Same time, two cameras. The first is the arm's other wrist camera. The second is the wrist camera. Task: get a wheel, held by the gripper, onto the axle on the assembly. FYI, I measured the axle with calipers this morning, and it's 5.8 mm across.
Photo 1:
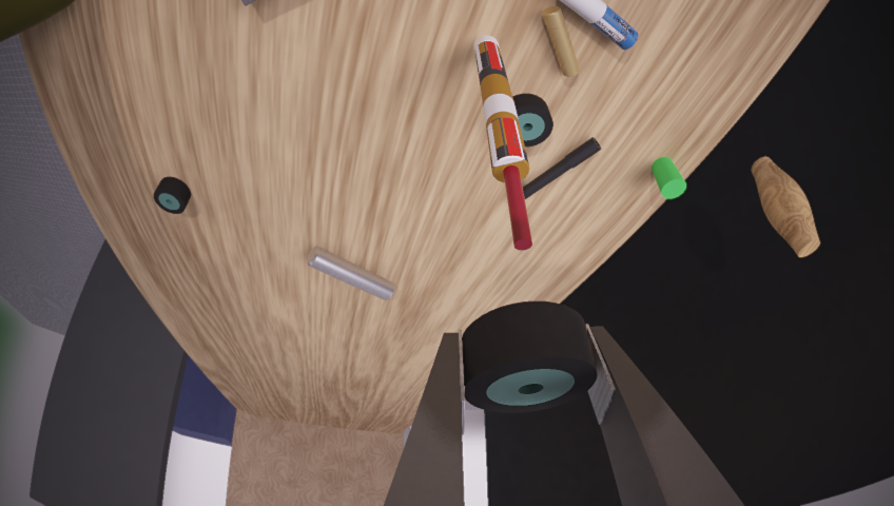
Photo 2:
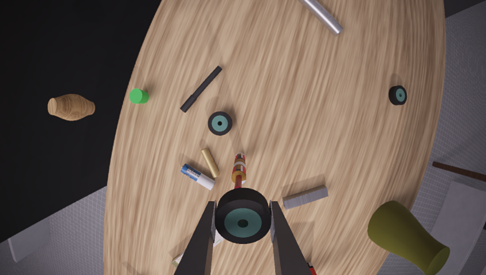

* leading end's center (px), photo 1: (523, 336)
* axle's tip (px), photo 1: (523, 244)
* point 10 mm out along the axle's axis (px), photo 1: (527, 272)
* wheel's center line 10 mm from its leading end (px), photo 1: (528, 370)
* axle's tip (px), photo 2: (237, 189)
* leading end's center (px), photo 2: (243, 209)
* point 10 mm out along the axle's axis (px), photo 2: (237, 193)
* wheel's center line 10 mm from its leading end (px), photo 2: (242, 218)
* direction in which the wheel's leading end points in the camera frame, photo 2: [0.00, -0.23, 0.97]
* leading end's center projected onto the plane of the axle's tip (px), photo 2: (243, 192)
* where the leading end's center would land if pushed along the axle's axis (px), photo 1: (511, 239)

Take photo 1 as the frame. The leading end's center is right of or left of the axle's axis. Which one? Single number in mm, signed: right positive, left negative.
-3.2

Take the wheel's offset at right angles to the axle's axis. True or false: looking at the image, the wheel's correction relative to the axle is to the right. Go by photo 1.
True

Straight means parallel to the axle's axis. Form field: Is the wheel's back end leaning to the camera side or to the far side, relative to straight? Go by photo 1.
The back end leans 8° to the camera side.

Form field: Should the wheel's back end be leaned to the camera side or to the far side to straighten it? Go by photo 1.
The back end should be leaned 8° to the far side.

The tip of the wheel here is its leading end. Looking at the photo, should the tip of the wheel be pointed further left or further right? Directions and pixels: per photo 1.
It should be pointed further right.

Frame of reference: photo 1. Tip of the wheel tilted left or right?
Left

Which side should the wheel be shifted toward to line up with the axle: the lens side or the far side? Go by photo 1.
the far side

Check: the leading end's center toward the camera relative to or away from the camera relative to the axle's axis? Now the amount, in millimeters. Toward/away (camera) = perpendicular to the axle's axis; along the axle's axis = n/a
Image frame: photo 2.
2.7 mm away

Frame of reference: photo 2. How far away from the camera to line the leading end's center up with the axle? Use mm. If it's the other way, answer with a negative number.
-2.7
